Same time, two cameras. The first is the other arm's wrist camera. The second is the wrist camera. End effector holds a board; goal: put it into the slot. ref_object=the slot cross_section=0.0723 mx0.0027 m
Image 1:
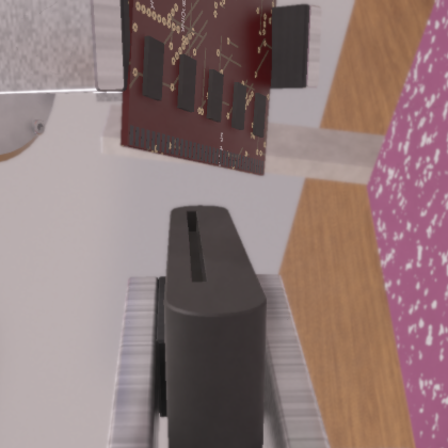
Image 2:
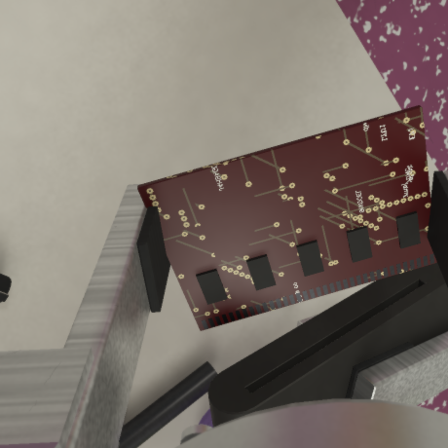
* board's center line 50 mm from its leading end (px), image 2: [280, 148]
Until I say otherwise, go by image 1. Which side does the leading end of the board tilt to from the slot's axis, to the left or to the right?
left
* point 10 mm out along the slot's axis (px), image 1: [194, 194]
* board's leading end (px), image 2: [318, 295]
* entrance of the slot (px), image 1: [194, 238]
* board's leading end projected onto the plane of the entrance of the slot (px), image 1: [207, 231]
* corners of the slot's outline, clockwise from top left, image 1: [186, 211], [196, 211], [206, 280], [192, 281]
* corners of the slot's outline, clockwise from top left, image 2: [246, 386], [418, 279], [424, 283], [252, 392]
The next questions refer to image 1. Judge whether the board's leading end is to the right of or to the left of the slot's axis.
right
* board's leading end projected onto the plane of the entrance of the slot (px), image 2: [318, 335]
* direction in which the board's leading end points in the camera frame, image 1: [-0.05, 0.99, 0.14]
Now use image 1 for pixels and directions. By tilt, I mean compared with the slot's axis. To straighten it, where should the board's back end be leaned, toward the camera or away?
It should be leaned toward the camera.
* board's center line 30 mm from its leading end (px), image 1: [214, 30]
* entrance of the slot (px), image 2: [343, 330]
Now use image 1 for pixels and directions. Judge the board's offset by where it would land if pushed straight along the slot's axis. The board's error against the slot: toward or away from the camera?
Away
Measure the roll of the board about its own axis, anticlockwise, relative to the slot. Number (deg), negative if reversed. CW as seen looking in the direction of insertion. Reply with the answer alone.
-29
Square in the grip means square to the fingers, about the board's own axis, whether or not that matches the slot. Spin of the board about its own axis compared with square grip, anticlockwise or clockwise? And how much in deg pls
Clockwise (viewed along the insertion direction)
anticlockwise, 8°
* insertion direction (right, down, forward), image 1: [0.02, 0.95, 0.31]
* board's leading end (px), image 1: [206, 164]
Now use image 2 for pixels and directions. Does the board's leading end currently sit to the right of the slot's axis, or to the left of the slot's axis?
left
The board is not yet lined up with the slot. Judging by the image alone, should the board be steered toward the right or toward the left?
Toward the right
